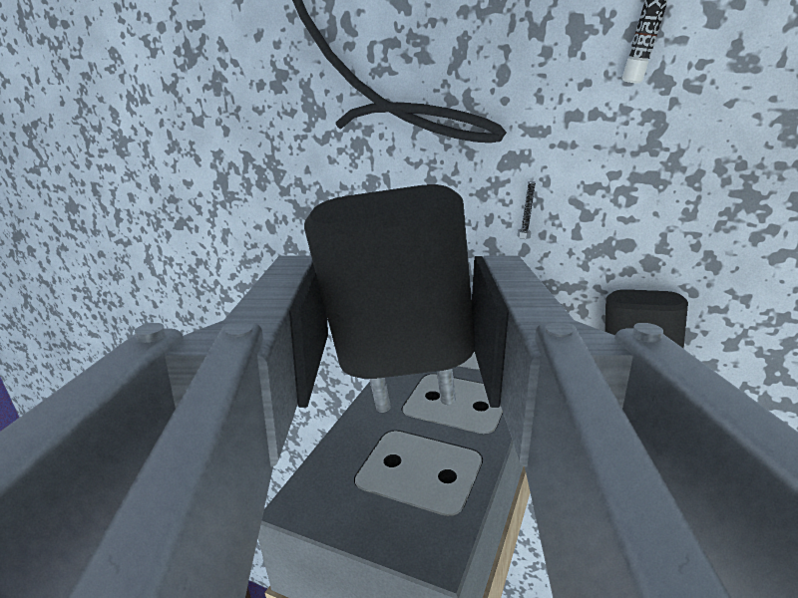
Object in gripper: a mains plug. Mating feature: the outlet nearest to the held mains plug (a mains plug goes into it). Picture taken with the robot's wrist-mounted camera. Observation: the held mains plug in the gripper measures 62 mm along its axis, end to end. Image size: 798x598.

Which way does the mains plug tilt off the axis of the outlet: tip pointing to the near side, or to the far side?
far side
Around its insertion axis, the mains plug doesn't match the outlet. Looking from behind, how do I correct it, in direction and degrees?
Clockwise by 24°
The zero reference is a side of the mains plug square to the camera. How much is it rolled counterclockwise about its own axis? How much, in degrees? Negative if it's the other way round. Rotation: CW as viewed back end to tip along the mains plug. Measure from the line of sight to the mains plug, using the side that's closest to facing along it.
-4
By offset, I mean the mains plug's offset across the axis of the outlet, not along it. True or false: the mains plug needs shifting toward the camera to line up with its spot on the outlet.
False
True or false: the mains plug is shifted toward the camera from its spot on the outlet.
True
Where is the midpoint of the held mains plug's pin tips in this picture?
x=415, y=404
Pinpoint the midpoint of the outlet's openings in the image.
x=419, y=468
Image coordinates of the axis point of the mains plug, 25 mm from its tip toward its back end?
x=404, y=335
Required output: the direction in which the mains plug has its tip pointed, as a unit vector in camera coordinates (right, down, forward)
[0.14, 0.85, 0.51]
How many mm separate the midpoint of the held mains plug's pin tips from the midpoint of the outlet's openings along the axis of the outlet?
27.5 mm
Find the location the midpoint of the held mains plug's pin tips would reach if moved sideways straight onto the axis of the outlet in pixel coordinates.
x=415, y=398
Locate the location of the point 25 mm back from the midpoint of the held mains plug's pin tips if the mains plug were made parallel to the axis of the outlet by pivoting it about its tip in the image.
x=411, y=330
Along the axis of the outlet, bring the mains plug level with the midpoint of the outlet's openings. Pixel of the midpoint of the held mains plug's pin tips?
x=419, y=475
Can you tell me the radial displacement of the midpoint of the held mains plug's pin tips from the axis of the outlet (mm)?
2.8
